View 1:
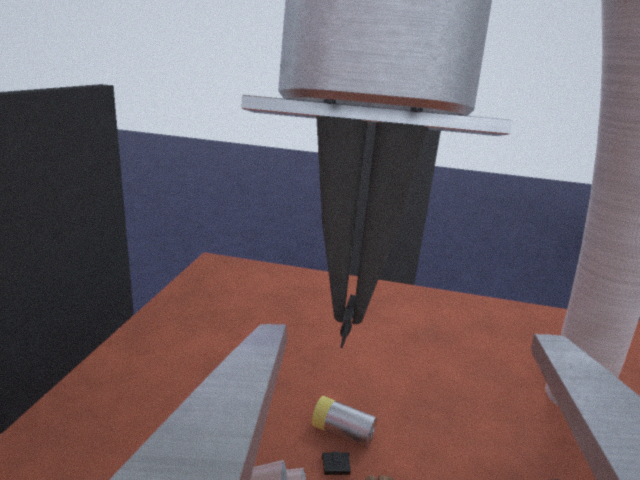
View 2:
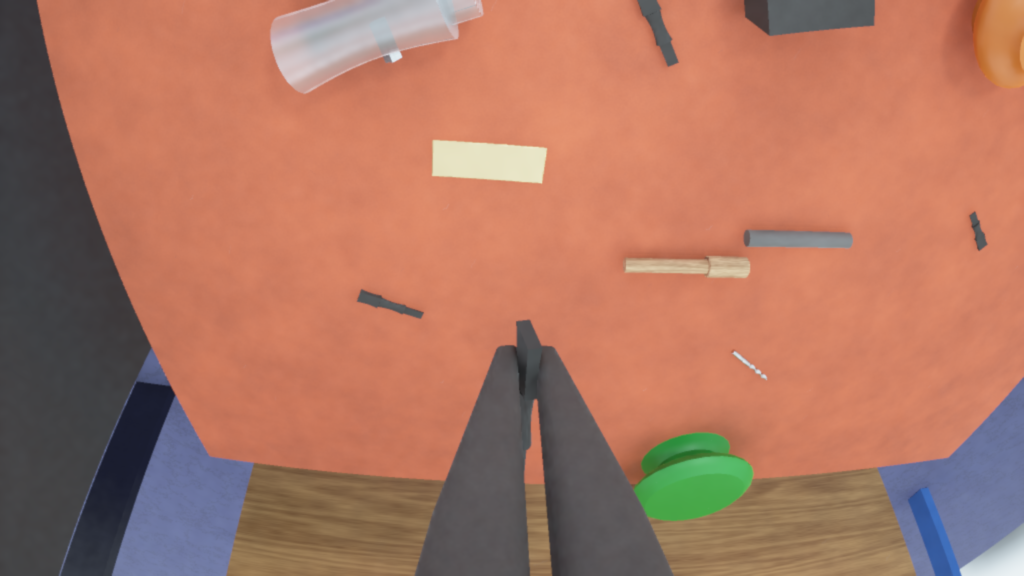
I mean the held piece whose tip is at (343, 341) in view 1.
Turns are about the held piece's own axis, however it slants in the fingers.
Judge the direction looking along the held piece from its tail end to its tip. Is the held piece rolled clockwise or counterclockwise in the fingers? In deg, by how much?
Counterclockwise, 12°

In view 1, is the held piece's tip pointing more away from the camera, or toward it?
Toward

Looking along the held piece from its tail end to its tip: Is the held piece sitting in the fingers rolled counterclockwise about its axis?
Yes

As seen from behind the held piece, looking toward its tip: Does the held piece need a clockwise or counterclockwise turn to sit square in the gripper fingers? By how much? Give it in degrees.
Clockwise, 12°

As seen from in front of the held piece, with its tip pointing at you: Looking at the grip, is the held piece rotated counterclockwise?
No
